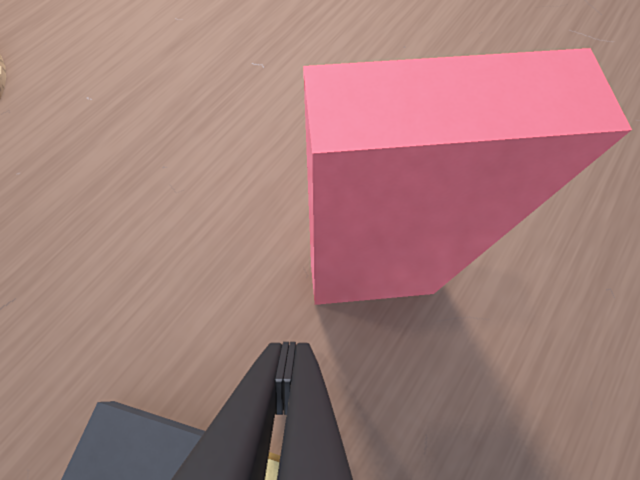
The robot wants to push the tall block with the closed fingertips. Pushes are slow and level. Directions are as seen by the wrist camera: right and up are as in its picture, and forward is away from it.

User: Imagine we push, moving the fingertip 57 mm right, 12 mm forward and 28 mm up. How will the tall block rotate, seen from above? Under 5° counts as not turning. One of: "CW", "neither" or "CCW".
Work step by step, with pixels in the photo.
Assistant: The push goes from (289, 355) to (431, 279).
In the photo, it goes mostly right.
The center of mass is at (396, 228). Projected to the push's height, it's at (375, 270).
The push's line passes below the center of mass.
Pushing right, below the center of mass, turns it counterclockwise.
Answer: CCW
